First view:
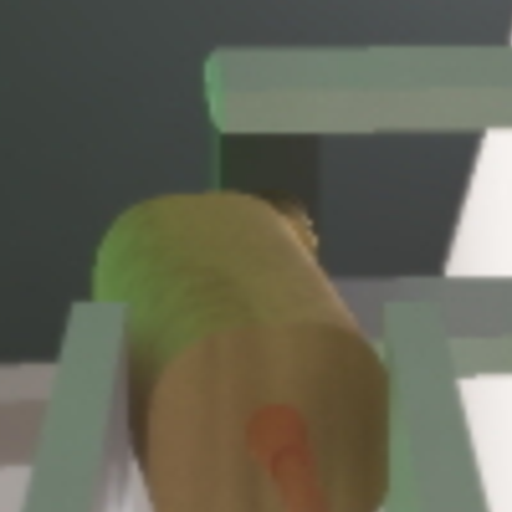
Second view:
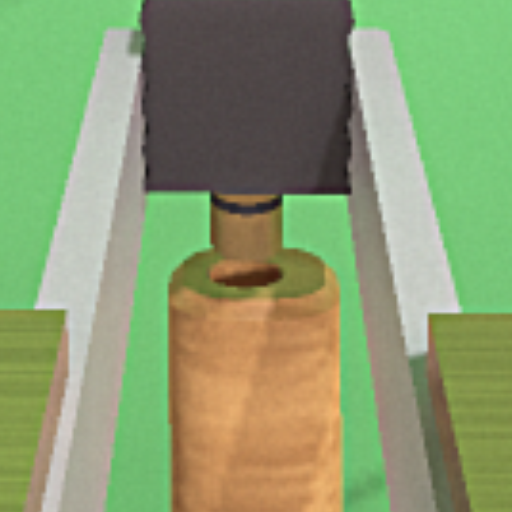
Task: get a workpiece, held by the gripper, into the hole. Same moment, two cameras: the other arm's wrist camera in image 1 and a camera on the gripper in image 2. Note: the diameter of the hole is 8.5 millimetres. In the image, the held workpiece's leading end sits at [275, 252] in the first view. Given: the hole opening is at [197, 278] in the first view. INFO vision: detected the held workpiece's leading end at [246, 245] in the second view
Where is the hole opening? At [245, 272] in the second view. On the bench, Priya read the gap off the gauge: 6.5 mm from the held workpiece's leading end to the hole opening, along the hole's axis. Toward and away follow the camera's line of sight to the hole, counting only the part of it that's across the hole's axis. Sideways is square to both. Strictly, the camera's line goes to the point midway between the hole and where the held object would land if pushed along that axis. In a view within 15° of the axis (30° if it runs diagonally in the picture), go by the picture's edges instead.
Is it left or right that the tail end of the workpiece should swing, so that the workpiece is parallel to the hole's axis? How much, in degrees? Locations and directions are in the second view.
0°

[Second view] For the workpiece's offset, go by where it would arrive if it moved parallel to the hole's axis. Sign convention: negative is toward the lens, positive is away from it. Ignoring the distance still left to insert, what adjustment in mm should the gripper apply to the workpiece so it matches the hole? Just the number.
9

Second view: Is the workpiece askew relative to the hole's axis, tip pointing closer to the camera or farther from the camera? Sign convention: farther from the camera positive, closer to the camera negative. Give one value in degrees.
+8

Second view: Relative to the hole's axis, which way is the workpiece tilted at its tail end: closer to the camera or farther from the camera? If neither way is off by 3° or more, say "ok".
Closer

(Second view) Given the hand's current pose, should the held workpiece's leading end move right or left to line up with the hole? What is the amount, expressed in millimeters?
0 mm

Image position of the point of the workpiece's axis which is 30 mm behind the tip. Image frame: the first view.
[257, 168]

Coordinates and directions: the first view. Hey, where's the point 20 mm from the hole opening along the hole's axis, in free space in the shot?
[166, 215]

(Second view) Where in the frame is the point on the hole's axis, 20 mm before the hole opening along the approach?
[244, 103]

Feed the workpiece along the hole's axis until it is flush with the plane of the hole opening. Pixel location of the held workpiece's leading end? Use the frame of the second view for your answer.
[247, 303]

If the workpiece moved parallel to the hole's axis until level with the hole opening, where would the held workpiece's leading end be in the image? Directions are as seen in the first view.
[289, 274]
